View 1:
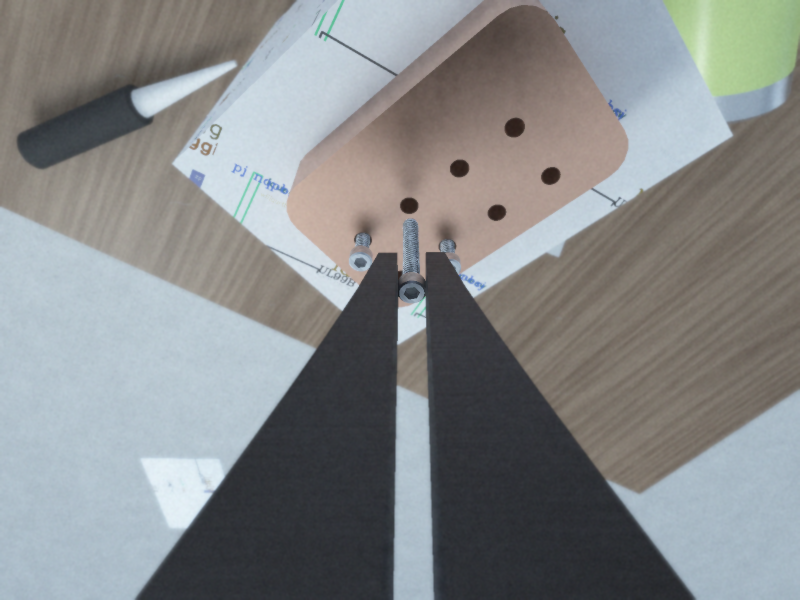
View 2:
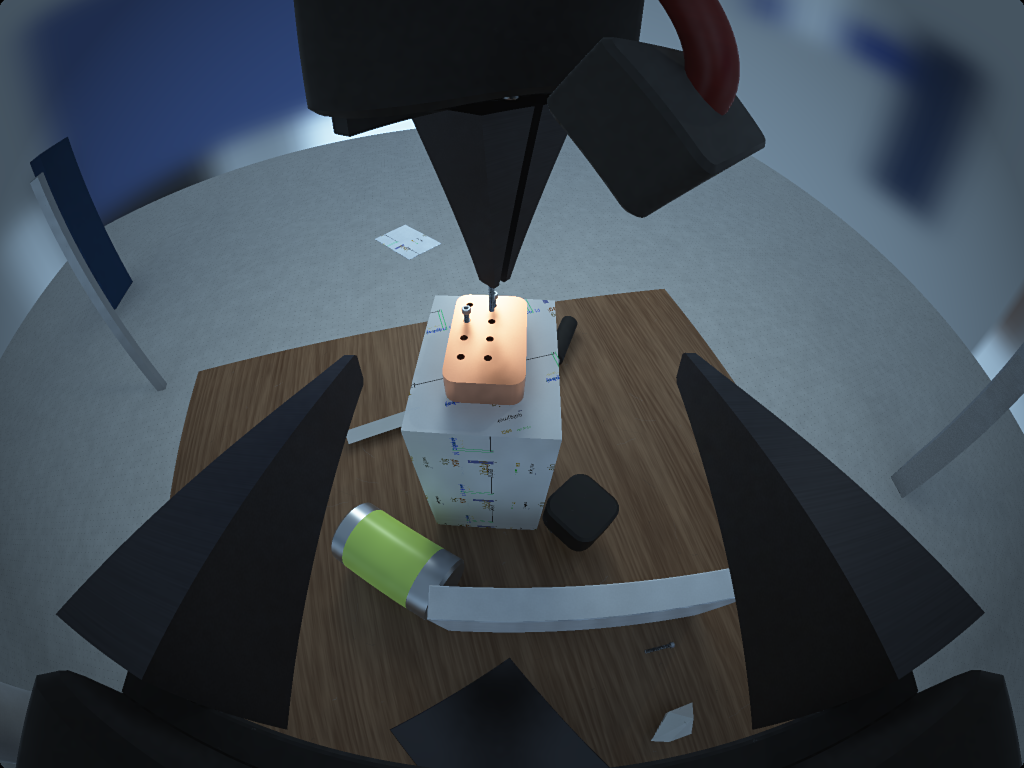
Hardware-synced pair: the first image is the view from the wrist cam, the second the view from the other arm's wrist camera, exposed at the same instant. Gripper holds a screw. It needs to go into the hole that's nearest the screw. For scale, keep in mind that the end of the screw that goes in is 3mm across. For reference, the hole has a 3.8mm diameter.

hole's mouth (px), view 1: x=409, y=205
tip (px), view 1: x=410, y=224
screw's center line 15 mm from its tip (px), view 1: x=411, y=269
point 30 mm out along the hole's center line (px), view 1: x=409, y=296
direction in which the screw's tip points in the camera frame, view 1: [0.00, -0.61, 0.79]
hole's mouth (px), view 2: x=491, y=321
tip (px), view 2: x=491, y=310
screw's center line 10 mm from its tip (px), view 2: x=491, y=294
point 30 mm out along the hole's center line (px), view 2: x=491, y=272
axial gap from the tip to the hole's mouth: 7.7 mm
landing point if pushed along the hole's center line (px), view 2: x=491, y=321
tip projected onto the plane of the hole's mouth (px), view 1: x=410, y=204
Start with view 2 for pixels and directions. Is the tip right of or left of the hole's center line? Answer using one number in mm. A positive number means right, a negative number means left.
0.0
